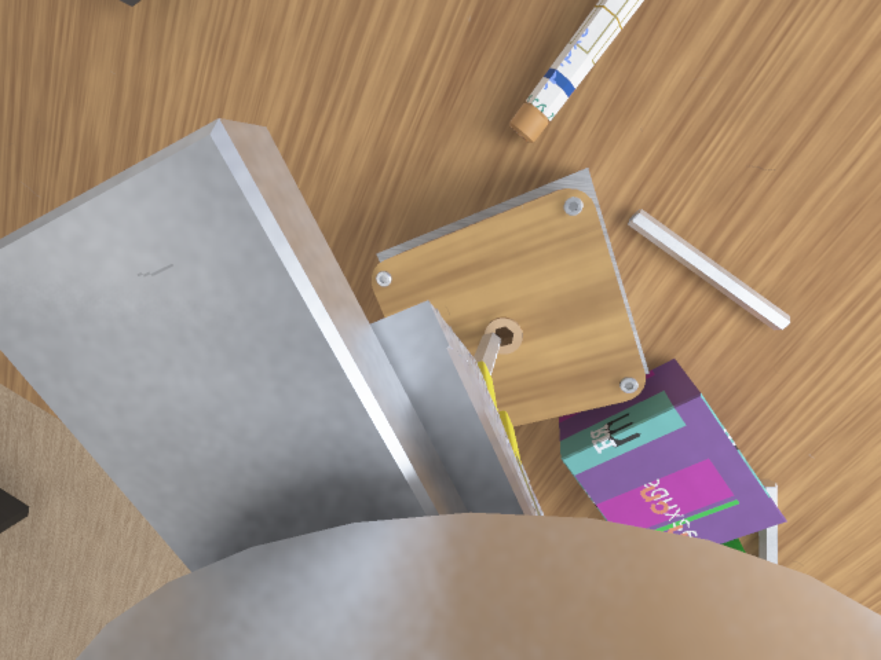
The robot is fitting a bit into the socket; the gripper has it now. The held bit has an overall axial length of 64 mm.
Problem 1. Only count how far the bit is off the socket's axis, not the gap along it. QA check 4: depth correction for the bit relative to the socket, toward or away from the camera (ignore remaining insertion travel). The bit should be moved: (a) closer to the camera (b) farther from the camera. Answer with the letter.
a

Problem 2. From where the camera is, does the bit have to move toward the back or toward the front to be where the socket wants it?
front

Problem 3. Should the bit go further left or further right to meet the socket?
right
